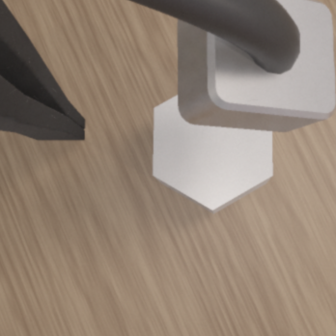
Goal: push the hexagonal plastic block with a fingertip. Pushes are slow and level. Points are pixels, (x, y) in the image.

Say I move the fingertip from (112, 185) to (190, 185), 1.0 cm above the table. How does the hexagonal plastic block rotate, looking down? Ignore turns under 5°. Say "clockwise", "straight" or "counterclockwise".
counterclockwise
